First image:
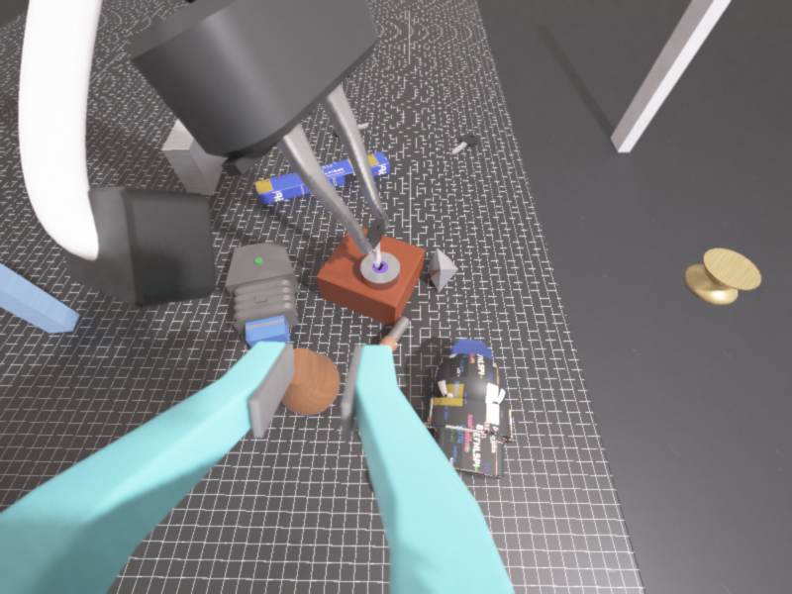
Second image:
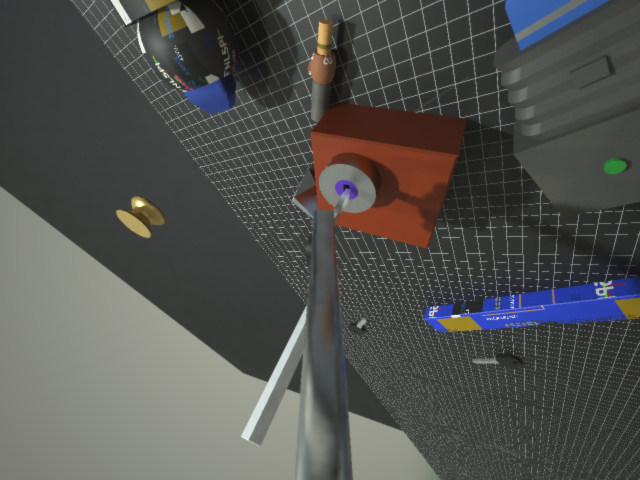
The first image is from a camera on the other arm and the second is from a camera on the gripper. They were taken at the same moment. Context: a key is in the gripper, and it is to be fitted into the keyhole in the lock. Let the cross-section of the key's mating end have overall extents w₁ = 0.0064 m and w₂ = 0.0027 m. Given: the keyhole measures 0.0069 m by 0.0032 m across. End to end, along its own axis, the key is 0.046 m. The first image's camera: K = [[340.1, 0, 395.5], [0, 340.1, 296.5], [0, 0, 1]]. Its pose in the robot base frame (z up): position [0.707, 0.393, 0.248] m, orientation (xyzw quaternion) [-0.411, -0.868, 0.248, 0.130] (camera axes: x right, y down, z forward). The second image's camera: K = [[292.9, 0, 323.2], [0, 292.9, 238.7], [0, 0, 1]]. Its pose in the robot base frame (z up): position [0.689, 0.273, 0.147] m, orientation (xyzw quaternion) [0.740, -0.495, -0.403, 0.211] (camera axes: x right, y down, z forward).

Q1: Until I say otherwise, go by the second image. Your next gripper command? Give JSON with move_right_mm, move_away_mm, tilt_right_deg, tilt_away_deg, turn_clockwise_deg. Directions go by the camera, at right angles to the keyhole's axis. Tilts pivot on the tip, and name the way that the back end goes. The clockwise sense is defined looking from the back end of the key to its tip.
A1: {"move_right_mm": -1.0, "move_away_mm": 2.3, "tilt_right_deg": 0, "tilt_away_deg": 0, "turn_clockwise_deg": -3}
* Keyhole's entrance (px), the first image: (380, 267)
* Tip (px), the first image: (377, 266)
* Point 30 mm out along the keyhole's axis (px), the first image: (379, 240)
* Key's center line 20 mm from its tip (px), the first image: (376, 249)
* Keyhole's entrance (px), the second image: (346, 190)
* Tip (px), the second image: (348, 190)
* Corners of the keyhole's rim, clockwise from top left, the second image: (343, 184), (349, 185), (349, 195), (343, 194)
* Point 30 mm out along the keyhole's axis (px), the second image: (323, 231)
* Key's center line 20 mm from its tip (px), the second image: (333, 217)
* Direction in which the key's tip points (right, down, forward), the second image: [0.38, -0.71, 0.59]
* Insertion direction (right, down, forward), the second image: [0.39, -0.71, 0.59]
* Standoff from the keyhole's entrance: 2.0 mm
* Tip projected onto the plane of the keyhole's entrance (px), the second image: (349, 188)
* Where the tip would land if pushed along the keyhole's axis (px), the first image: (377, 267)
